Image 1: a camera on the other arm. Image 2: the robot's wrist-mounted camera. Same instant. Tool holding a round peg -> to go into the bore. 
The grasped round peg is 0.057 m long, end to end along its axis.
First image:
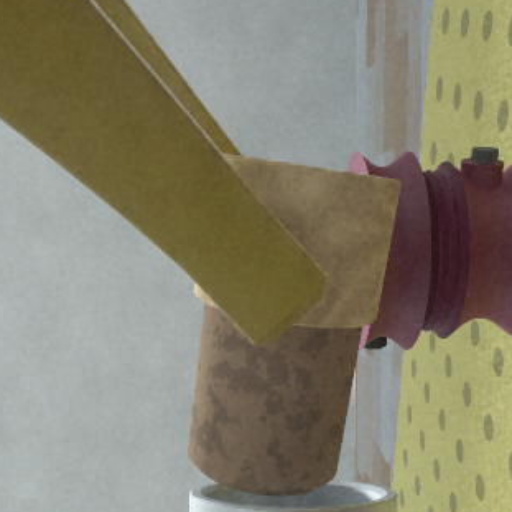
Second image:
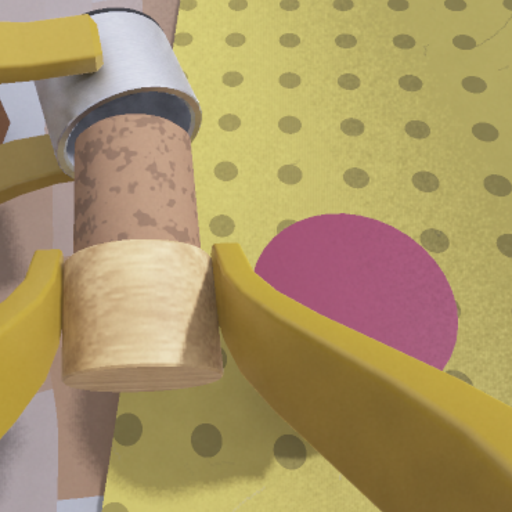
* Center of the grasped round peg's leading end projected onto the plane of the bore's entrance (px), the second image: (126, 125)
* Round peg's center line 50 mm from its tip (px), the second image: (141, 344)
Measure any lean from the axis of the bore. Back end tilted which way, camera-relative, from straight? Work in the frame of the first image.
Toward the camera.
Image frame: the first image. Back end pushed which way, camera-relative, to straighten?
Away from the camera.
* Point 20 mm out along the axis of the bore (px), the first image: (293, 389)
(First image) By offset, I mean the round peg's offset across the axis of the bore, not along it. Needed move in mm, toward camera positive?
-0.8 mm
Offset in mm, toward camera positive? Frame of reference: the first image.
0.8 mm
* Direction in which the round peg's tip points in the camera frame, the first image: [-0.14, 0.95, 0.29]
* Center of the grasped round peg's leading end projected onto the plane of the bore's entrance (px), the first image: (261, 491)
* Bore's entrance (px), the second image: (130, 139)
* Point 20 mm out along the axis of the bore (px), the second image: (154, 200)
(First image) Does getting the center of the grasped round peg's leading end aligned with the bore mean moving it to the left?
No
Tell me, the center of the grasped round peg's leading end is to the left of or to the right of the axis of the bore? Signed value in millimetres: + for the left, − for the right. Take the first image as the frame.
6.3
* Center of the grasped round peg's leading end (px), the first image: (261, 467)
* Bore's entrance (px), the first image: (293, 490)
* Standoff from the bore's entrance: 4.7 mm
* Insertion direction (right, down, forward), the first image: [0.00, 1.00, 0.02]
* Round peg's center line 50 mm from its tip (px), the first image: (299, 207)
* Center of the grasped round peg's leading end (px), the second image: (132, 139)
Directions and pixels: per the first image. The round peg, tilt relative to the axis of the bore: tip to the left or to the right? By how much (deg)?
Left, 8°
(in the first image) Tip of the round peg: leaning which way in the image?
Left
